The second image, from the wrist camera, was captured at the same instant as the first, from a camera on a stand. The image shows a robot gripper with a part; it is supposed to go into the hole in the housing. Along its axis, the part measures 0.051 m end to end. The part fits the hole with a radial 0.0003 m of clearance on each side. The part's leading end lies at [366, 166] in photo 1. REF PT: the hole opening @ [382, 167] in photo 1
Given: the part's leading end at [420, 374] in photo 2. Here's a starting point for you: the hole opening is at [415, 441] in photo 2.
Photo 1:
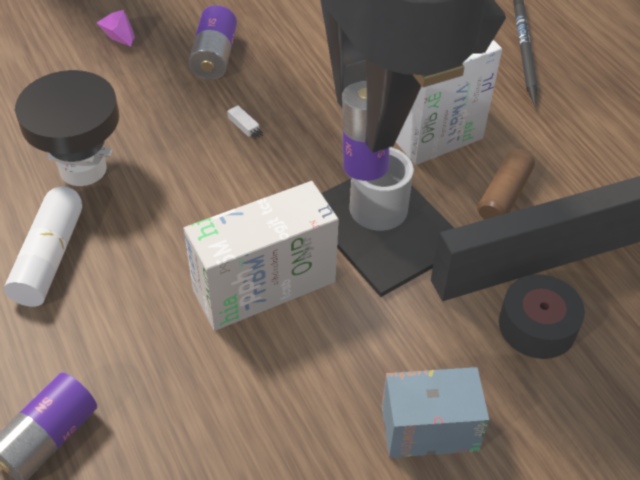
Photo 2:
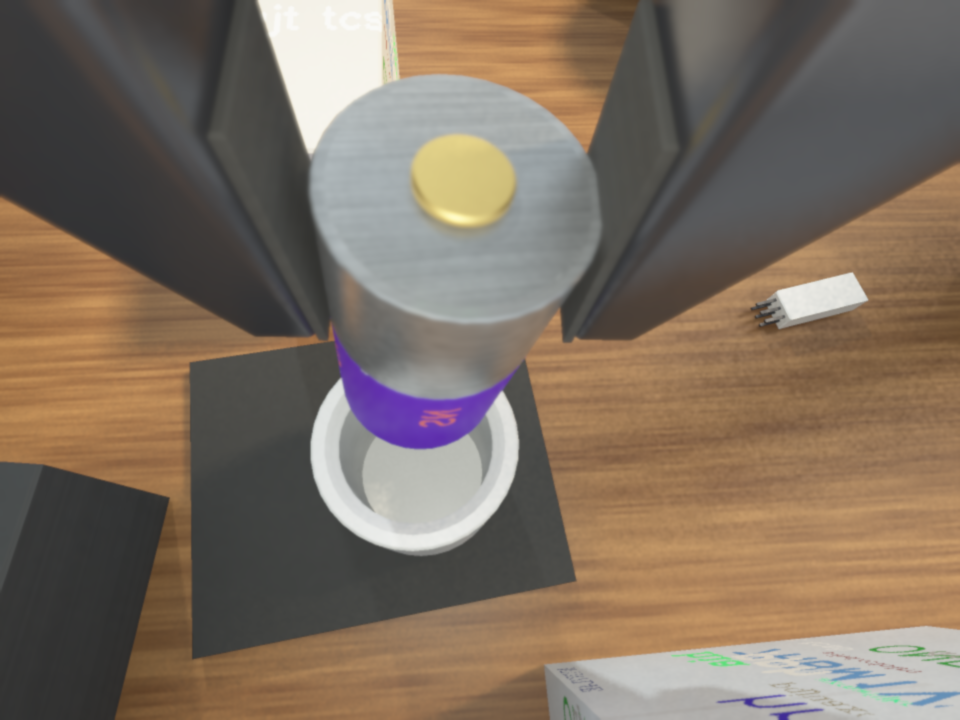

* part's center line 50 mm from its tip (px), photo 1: [366, 94]
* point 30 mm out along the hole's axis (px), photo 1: [386, 129]
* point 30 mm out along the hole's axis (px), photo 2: [403, 387]
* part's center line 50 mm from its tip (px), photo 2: [462, 184]
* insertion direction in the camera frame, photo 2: [-0.05, 0.35, 0.93]
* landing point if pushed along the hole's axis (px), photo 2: [421, 382]
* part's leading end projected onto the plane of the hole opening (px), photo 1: [365, 171]
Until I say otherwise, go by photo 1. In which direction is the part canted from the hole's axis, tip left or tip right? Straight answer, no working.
right
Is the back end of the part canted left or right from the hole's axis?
left
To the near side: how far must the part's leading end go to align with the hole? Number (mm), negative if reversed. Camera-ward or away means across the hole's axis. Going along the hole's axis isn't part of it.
-4.7
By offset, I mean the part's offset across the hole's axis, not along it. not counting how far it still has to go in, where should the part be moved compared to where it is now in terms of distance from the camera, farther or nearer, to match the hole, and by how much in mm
farther, 4.7 mm
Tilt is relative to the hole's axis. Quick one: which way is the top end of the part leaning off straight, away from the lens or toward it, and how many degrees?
Away from the lens, 6°
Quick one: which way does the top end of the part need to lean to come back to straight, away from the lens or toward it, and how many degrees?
Toward the lens, 6°
